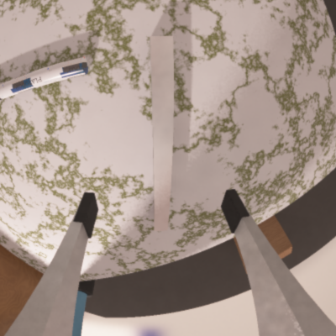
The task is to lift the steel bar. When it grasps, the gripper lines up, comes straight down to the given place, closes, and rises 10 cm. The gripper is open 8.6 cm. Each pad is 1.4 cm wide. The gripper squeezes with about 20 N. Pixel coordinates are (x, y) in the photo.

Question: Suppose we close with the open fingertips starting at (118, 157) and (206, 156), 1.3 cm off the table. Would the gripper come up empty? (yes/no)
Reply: no
